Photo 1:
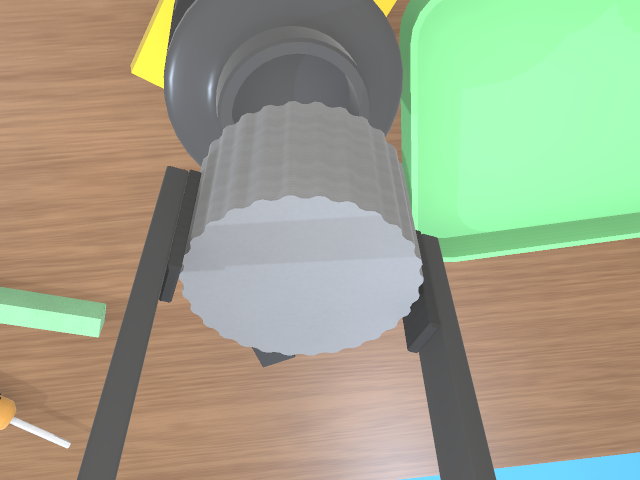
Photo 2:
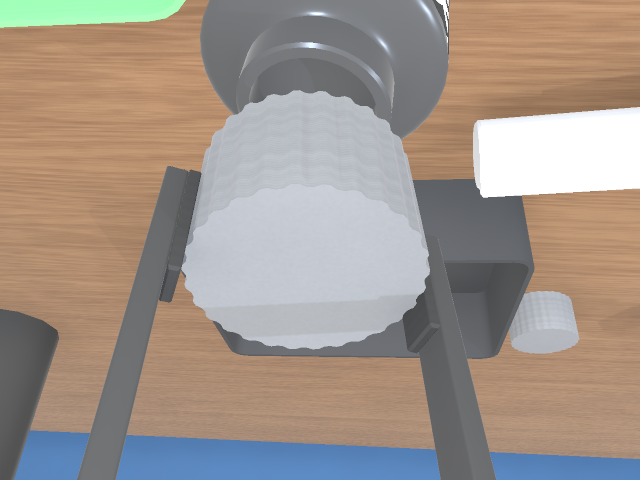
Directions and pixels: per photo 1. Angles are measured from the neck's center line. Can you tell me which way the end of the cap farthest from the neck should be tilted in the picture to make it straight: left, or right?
Right
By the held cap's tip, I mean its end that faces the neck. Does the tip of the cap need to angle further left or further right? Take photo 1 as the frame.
Further left
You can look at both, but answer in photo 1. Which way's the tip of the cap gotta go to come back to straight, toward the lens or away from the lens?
Away
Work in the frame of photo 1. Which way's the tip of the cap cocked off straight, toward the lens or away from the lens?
Toward
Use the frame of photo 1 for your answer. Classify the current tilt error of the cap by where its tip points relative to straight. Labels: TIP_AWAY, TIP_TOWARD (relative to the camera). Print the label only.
TIP_TOWARD
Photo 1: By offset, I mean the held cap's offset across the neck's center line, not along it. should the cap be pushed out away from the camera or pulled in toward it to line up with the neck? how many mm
pulled in toward the camera, 4.0 mm
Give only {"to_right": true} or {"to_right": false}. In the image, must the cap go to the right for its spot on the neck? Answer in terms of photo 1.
{"to_right": true}
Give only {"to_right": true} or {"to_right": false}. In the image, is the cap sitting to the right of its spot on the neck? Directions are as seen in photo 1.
{"to_right": false}
